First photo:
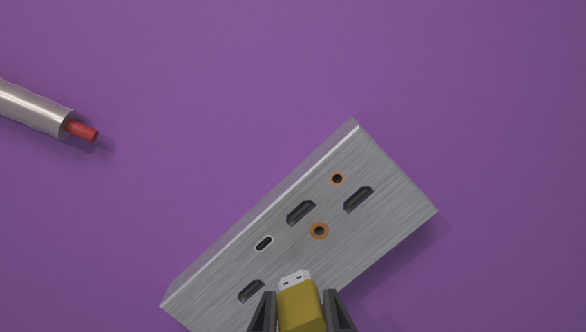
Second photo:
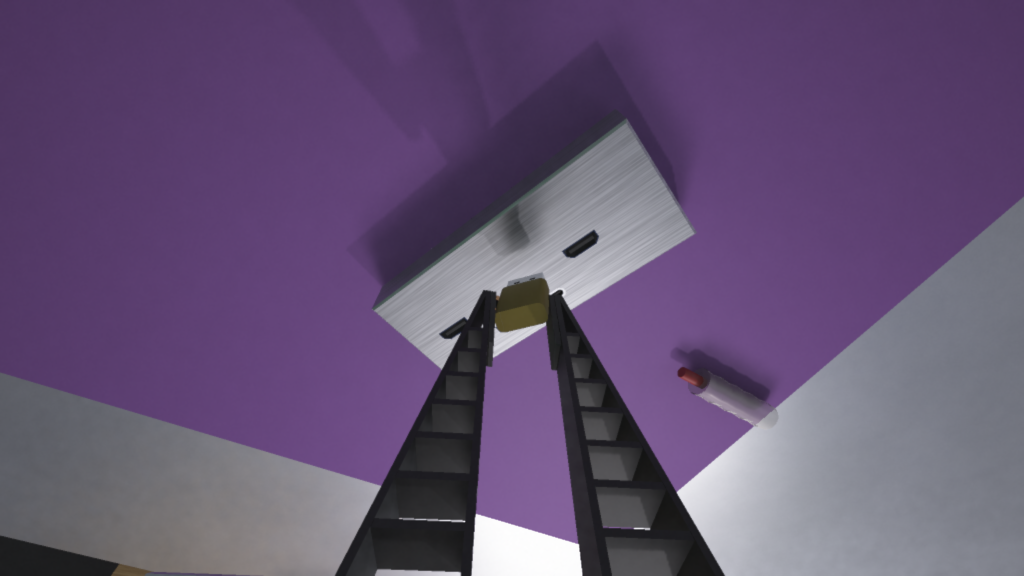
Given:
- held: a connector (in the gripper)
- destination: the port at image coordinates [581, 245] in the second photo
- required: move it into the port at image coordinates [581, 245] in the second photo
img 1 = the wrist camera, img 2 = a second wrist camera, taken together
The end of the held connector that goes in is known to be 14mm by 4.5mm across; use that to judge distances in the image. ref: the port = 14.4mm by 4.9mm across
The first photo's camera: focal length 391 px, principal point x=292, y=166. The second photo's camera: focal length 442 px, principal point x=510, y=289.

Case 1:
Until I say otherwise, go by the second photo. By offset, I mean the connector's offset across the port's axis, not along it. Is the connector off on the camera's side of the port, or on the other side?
the other side
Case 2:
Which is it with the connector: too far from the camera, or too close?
Too far from the camera, 6.3 mm.
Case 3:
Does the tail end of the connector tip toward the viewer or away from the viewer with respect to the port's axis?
Toward
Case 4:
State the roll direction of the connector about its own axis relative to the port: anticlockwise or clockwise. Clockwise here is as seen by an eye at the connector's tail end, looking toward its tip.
Clockwise
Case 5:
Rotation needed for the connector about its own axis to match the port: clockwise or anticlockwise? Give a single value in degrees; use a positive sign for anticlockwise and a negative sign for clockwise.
20
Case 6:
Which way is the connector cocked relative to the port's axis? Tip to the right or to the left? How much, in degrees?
5 degrees right
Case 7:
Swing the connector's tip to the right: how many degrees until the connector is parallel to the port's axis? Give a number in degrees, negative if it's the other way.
-5
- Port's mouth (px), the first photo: x=250, y=290
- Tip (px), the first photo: x=293, y=277
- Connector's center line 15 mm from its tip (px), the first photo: x=298, y=302
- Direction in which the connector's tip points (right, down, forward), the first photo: [-0.12, -0.41, 0.90]
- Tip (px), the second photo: x=527, y=281
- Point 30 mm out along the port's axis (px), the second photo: x=593, y=285
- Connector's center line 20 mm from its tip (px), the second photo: x=523, y=304
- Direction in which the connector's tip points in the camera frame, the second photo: [0.11, -0.41, 0.90]
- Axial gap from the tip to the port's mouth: 9.1 mm
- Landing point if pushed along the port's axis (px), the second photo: x=526, y=270
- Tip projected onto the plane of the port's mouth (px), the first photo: x=293, y=265
